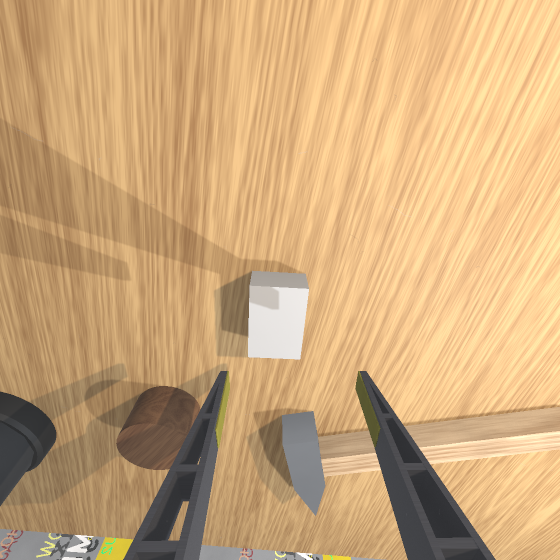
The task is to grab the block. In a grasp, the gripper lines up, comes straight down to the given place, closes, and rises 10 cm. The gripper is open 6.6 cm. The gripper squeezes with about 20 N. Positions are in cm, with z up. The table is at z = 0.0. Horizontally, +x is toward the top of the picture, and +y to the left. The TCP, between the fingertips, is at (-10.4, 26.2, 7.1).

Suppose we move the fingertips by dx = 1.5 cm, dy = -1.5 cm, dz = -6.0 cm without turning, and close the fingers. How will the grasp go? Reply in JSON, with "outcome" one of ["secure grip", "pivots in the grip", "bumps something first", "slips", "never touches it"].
{"outcome": "bumps something first"}
